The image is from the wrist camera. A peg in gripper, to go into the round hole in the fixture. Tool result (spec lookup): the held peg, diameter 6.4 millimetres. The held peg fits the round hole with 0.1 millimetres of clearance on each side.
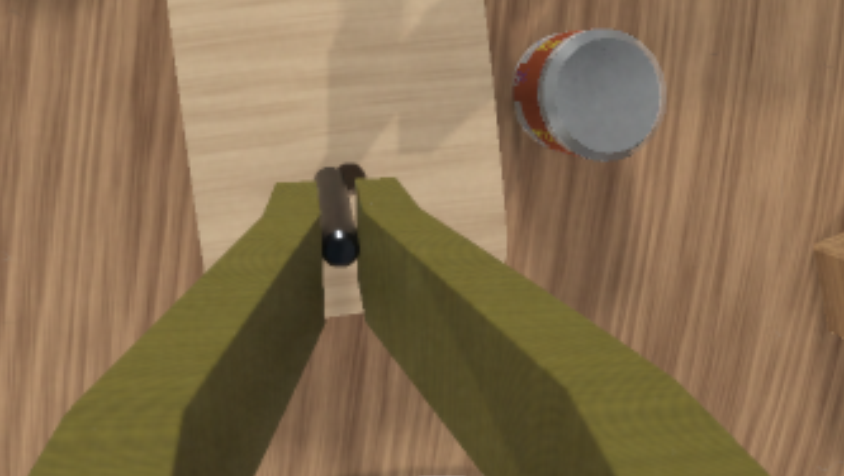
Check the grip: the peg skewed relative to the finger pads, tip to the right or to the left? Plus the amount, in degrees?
0 degrees

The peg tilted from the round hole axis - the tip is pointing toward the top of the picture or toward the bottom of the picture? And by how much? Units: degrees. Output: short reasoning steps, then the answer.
Tip at [329, 181]
30 mm back along its center line: [337, 232]
If it were straight, that would be at [343, 199]
The difference has a component of 33.6 px toward the bottom of the picture
At about 5.82 px/mm, that's 33.6 / 5.82 = 5.8 mm
Its rear end leans asin(5.8 / 30) = 11° that way, so its tip points toward the top of the picture
Answer: up, 11 degrees
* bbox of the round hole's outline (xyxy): [333, 162, 366, 195]
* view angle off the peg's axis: 17 degrees
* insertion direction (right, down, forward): [-0.04, -0.24, 0.97]
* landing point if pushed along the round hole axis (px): [328, 180]
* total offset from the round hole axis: 4.3 mm
